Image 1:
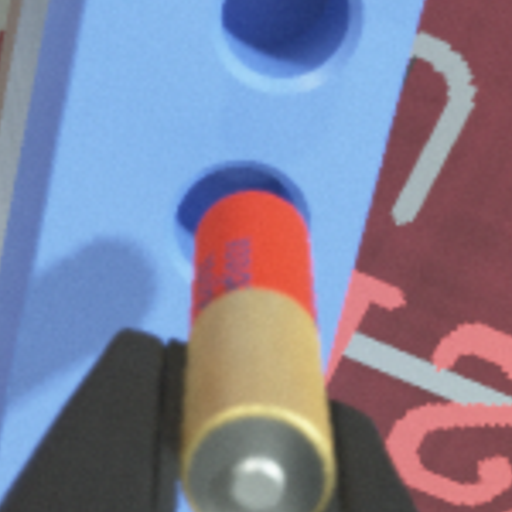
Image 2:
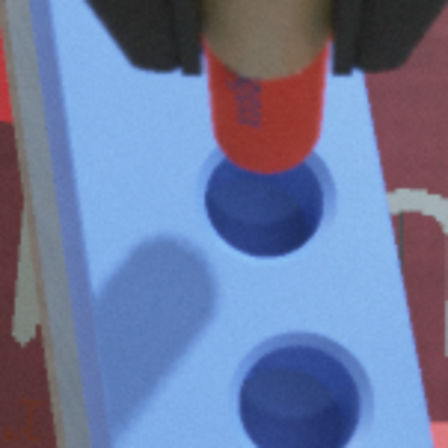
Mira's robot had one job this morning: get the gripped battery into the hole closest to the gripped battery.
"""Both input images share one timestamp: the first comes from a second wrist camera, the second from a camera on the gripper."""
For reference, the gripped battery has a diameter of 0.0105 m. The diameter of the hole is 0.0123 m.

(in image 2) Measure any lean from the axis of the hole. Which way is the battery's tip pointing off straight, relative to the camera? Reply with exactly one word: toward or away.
away
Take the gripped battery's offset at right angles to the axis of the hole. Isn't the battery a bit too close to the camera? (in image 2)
No
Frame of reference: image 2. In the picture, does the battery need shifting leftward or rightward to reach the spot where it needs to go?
It needs shifting rightward.
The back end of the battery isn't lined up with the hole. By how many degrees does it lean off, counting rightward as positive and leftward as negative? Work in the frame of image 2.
-7°
